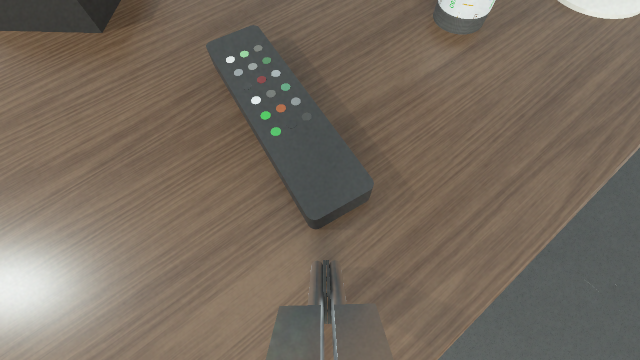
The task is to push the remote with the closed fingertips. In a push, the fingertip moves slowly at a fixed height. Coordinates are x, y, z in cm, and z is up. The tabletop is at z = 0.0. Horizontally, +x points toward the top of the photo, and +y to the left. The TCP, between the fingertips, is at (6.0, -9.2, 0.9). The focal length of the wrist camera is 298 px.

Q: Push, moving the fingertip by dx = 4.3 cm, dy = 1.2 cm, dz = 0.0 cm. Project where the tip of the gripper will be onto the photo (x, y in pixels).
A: (307, 203)

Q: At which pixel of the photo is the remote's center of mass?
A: (280, 113)

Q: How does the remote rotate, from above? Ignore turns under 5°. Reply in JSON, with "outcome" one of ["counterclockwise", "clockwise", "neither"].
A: {"outcome": "neither"}

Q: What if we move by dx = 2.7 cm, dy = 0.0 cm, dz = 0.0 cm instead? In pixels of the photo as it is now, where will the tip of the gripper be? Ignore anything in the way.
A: (325, 227)

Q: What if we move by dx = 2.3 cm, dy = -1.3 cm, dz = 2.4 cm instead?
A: (349, 222)
